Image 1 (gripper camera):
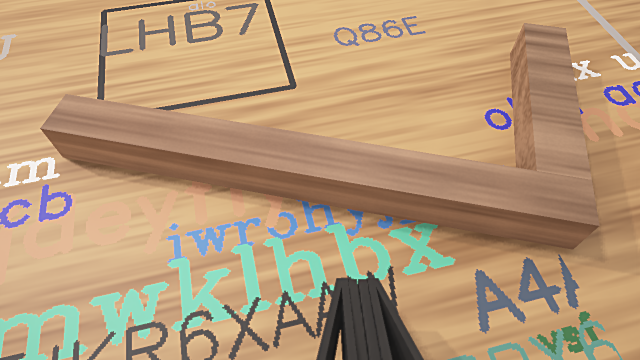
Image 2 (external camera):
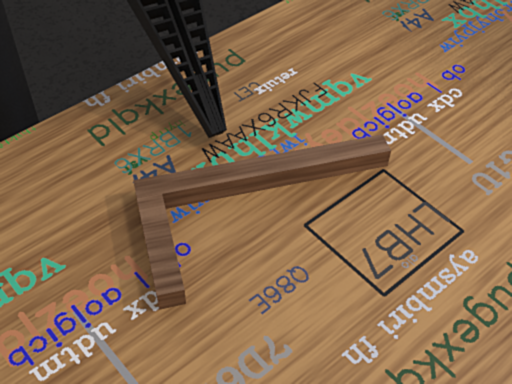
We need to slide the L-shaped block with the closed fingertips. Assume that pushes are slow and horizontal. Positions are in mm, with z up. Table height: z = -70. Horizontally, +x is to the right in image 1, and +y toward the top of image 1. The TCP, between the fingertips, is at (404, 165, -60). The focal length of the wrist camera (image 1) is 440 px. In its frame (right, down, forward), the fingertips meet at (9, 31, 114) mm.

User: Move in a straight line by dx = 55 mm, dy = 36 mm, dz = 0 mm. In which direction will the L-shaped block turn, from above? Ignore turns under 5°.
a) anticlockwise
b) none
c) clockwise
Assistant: a

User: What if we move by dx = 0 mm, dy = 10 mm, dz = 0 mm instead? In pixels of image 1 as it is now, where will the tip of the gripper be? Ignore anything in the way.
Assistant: (354, 264)

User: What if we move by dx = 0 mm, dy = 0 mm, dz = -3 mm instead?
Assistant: (356, 302)

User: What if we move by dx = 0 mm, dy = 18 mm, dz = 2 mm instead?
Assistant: (354, 233)
